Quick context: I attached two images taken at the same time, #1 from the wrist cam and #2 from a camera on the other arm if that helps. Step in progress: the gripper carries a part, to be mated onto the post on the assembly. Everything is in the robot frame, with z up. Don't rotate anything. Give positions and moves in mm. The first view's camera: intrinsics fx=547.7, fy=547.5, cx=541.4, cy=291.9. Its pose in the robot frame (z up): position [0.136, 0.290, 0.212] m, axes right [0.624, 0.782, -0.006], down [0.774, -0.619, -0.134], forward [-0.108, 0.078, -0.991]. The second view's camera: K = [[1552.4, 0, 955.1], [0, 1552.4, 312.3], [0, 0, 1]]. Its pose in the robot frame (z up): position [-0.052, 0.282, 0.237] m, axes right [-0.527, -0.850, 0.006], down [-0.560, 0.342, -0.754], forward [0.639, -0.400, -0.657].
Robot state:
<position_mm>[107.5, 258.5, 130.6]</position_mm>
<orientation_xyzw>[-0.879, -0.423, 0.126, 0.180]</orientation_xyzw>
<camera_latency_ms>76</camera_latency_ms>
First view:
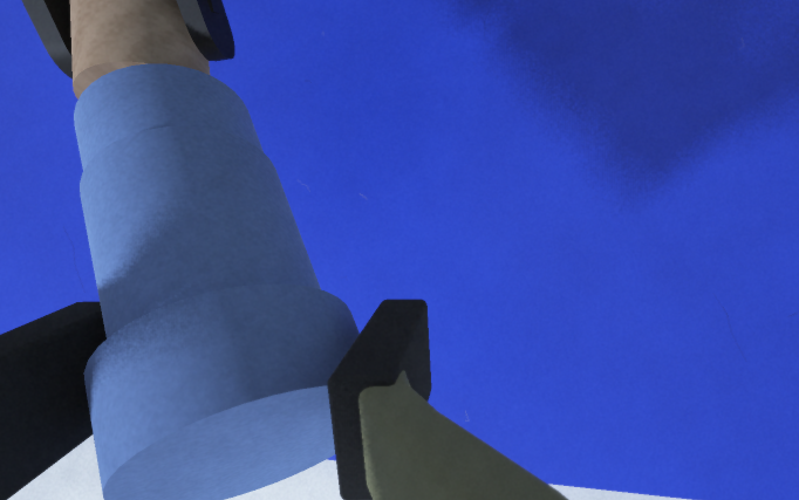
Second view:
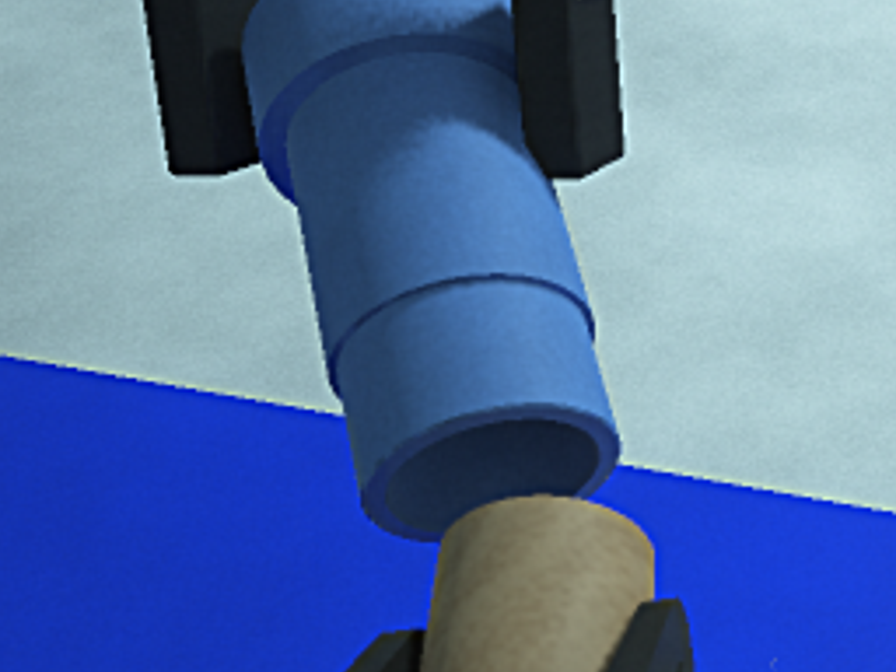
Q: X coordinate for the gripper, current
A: 107.5
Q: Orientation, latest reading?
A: [-0.879, -0.423, 0.126, 0.180]
